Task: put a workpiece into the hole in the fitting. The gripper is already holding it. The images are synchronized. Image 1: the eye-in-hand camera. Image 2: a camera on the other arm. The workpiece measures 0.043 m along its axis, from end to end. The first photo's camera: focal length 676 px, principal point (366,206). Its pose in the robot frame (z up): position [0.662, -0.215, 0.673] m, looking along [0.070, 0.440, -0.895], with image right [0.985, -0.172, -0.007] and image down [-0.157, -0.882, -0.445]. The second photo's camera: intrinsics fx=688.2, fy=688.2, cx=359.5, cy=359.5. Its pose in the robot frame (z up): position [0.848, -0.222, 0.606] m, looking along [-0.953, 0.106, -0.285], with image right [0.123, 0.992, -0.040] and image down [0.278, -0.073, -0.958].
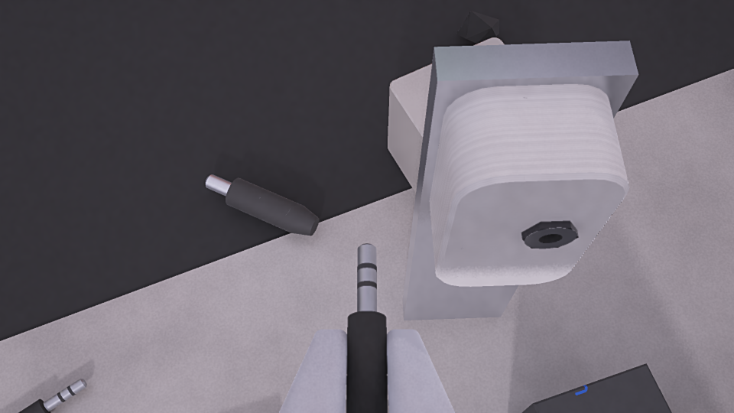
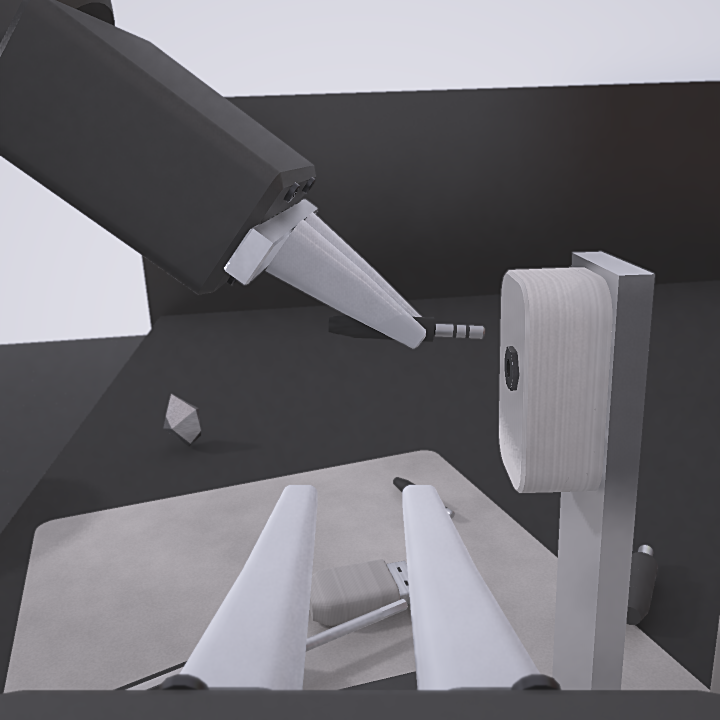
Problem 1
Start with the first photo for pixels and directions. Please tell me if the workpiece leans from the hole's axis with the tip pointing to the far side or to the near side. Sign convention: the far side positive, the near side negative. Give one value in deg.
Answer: 5
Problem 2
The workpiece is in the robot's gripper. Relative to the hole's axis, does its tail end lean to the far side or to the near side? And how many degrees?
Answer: Near side, 5°
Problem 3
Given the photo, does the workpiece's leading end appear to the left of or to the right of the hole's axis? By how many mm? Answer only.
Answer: Left, 33.4 mm
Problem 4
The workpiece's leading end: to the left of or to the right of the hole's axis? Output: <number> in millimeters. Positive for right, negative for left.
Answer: -33.4
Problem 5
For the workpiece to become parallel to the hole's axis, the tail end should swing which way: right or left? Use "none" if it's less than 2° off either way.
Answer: none
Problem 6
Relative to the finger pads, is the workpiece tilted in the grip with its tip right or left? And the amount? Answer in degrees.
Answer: 0°
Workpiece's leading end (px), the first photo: (366,246)
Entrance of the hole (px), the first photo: (550,238)
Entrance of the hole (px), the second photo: (508,368)
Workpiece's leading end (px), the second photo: (484,332)
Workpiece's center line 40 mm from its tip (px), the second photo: (339,324)
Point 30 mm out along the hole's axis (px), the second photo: (377,372)
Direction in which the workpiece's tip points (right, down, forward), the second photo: [1.00, 0.05, -0.03]
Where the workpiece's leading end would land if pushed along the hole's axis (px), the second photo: (485,332)
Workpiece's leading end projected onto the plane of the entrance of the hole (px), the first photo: (366,245)
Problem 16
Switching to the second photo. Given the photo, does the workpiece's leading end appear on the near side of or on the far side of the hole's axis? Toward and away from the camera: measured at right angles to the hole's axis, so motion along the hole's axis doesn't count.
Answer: Far side
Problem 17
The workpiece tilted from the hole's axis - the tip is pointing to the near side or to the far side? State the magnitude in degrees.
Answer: Near side, 1°
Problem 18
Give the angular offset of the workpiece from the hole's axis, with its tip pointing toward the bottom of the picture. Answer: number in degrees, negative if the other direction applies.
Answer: 5
